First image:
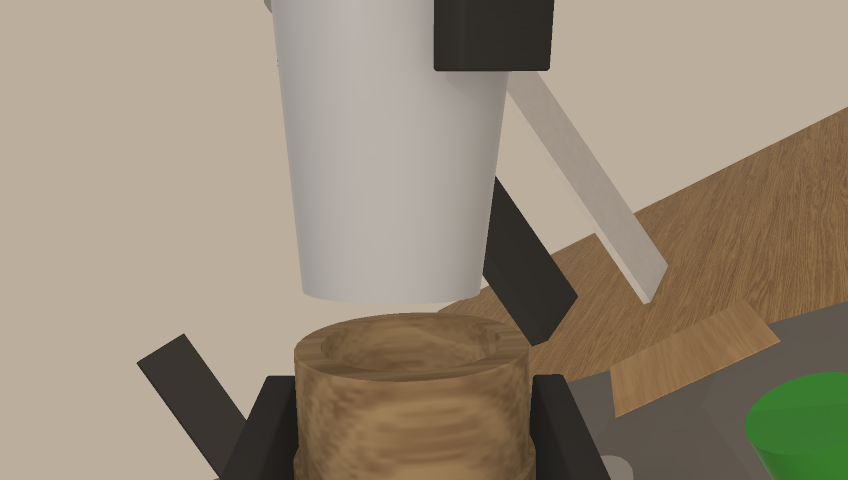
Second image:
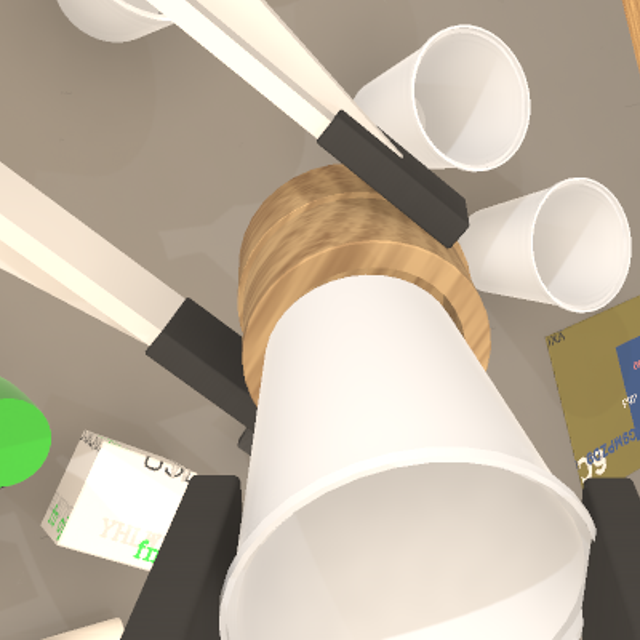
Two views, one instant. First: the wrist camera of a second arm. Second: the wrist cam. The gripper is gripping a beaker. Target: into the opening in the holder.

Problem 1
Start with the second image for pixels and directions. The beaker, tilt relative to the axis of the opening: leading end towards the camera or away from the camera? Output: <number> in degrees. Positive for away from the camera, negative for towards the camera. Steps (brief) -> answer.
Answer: If it were straight, the beaker would be seen about 31° from end-on
It's seen about 35° from end-on
Its rear end leans 35 - 31 = 4° away from the camera, so its leading end points towards the camera
Answer: -4
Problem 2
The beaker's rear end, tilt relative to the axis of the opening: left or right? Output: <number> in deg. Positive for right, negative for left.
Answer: 0
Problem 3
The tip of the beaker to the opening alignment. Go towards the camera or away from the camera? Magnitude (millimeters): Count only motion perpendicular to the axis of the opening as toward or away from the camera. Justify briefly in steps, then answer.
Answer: The second image: leading end at (362, 359), opening at (369, 356)
The first image: leading end at (392, 289), opening at (411, 340)
Let g be the gap along the axis, d the offset away from the second image's camera, and s the offset to the right in the second image
s ≈ -1.7 mm
In the second image it looks 0.4 mm out along the axis: 0.52 g + 0.86 d + 0.01 s = 0.4
In the first image it looks 12.0 mm out along the axis: 0.96 g + 0.22 d + 0.19 s = 12.0
Solving: g = 14.8 mm, d = -8.4 mm
Answer: Away, 8.4 mm
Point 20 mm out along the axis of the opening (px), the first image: (409, 261)
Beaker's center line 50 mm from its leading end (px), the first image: (394, 74)
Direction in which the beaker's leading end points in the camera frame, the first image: [-0.02, 1.00, 0.06]
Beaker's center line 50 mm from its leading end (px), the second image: (401, 530)
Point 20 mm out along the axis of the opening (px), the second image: (380, 403)
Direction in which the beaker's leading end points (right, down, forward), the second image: [-0.18, -0.46, 0.87]
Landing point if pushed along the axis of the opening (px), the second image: (355, 326)
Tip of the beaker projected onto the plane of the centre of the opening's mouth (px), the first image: (394, 349)
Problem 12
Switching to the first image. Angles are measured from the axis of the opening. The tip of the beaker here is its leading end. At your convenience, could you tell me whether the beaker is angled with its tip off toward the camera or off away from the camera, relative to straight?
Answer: Toward
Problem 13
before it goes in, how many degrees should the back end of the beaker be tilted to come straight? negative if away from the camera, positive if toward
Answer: +3°
